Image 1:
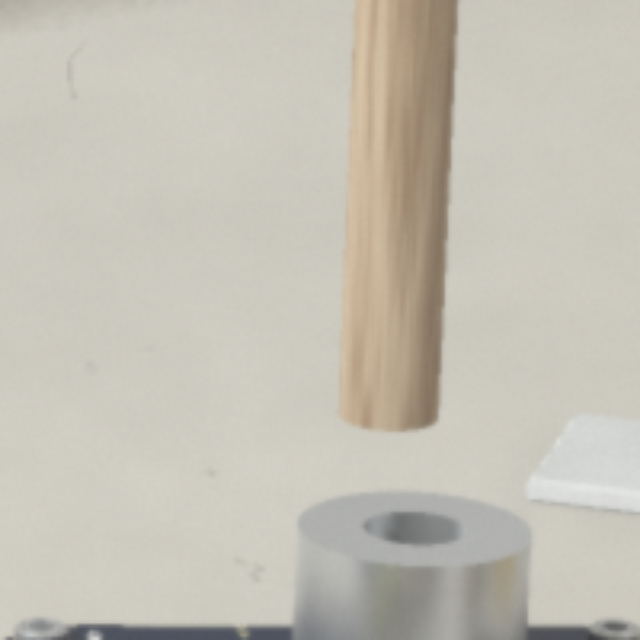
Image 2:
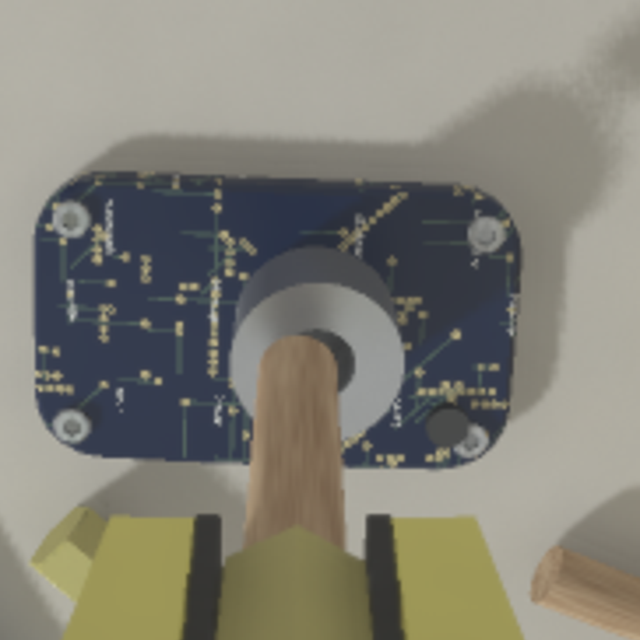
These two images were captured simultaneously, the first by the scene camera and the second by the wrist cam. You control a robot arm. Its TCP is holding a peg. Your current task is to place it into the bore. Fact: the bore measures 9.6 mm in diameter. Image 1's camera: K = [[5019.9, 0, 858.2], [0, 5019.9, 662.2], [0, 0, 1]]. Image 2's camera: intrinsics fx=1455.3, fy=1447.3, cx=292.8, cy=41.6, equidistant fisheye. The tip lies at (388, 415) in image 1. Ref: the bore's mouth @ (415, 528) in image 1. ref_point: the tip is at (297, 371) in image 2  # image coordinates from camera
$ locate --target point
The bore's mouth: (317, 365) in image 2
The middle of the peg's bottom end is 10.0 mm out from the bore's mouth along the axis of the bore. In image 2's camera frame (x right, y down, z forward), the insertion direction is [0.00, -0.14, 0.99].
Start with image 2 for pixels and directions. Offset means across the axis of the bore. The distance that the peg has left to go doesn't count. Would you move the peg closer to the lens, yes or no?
No
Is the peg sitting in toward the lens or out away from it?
in
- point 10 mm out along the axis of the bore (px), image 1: (420, 425)
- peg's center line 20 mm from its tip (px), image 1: (397, 207)
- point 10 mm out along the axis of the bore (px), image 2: (318, 394)
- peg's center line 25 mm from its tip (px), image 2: (296, 460)
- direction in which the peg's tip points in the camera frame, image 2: [0.01, -0.15, 0.99]
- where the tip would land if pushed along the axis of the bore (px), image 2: (297, 342)
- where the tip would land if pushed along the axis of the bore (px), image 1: (383, 518)
